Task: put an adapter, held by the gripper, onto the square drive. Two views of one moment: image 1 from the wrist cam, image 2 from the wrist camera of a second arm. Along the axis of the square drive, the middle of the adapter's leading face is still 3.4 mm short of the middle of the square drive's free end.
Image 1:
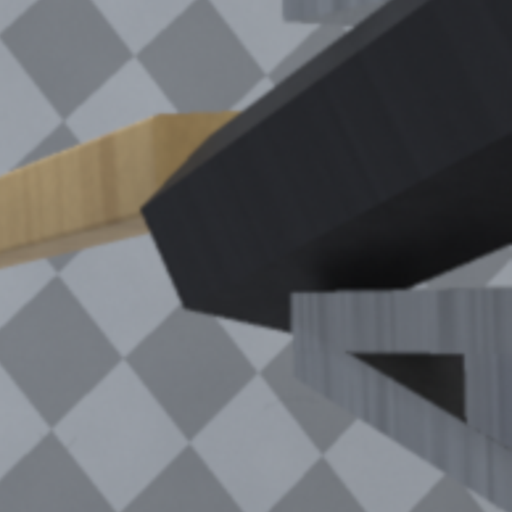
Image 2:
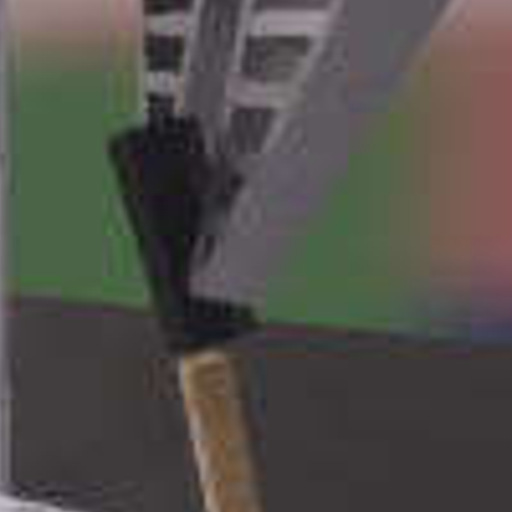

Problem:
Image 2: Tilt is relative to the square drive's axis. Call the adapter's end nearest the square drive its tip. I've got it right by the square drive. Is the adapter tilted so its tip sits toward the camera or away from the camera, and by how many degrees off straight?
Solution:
Tip toward the camera, 10°
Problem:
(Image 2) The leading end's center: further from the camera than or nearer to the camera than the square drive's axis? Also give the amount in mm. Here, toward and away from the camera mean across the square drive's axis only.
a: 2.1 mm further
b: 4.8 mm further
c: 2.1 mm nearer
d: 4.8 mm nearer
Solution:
d
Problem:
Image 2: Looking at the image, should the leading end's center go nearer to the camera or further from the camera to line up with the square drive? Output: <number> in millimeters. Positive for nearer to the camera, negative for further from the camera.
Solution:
-4.8
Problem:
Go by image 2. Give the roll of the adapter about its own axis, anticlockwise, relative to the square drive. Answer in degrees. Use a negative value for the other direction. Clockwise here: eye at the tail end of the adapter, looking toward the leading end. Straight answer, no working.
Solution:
+13
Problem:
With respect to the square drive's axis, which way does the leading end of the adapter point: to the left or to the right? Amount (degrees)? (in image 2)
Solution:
6° right
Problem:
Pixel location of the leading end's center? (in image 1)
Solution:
[250, 235]
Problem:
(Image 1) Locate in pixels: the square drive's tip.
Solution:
[205, 161]
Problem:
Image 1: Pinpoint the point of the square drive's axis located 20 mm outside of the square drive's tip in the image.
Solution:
[437, 89]
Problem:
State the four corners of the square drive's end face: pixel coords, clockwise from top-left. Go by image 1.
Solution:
[151, 114], [252, 110], [260, 208], [158, 212]
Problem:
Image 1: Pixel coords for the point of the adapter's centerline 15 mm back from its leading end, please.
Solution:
[411, 141]
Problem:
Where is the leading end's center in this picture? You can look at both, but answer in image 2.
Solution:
[214, 343]
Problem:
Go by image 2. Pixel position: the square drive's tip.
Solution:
[202, 359]
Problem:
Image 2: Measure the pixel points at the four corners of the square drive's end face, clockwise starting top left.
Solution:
[176, 361], [214, 350], [230, 357], [190, 369]
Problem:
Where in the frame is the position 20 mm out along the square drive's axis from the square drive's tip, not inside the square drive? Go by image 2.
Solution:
[177, 229]
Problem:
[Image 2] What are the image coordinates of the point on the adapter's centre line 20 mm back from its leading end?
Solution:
[174, 209]
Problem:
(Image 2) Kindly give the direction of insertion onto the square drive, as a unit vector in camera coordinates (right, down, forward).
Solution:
[0.21, 0.95, 0.24]
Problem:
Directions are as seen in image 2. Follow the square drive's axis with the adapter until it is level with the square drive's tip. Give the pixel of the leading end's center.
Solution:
[218, 365]
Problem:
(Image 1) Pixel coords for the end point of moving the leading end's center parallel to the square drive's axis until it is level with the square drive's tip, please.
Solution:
[218, 242]
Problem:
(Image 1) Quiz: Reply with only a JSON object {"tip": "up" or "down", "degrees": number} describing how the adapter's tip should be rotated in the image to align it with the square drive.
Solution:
{"tip": "up", "degrees": 12}
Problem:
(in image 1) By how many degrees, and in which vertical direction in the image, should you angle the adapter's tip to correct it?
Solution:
12° up
